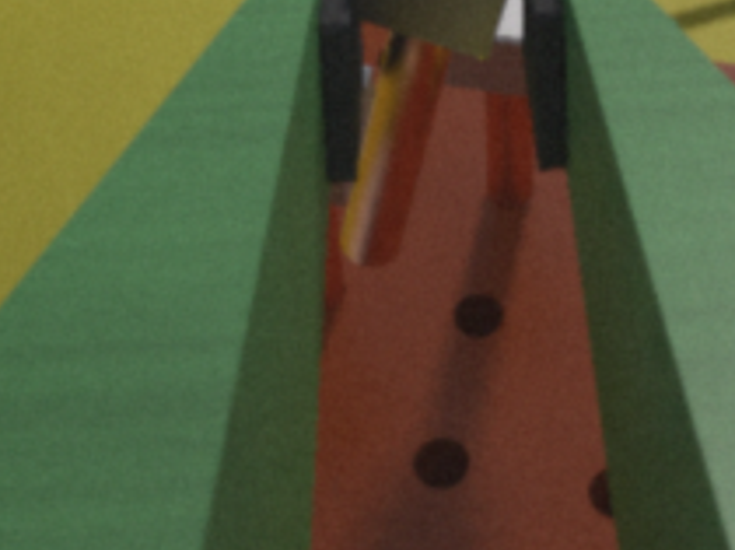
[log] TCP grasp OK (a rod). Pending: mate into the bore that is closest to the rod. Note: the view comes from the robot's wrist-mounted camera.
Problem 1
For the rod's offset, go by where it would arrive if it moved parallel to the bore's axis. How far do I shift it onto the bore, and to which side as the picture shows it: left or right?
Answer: 5 mm to the right
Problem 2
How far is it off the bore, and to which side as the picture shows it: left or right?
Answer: 5 mm to the left
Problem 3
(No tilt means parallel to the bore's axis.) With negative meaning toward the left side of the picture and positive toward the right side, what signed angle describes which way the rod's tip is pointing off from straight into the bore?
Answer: -12°
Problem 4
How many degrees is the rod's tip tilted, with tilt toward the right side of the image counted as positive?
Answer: -12°
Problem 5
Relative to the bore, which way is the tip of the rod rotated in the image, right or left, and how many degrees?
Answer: Left, 12 degrees
